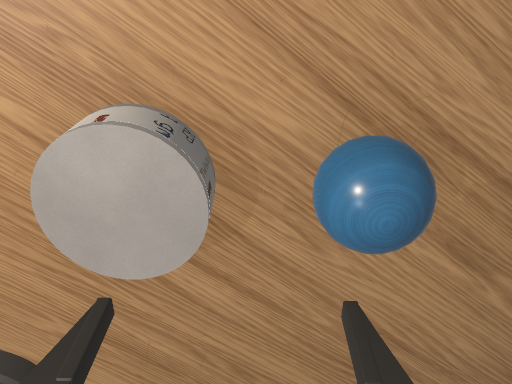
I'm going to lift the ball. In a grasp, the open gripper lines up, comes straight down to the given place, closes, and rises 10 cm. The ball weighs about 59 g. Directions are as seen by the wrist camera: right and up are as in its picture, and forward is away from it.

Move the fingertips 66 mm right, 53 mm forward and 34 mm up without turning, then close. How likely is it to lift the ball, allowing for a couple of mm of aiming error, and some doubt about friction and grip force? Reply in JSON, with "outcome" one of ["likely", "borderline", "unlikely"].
{"outcome": "likely"}

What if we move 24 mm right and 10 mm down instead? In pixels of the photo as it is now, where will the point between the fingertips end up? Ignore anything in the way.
(297, 336)

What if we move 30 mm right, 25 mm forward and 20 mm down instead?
(306, 337)

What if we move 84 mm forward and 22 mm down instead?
(238, 304)

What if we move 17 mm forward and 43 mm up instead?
(230, 184)
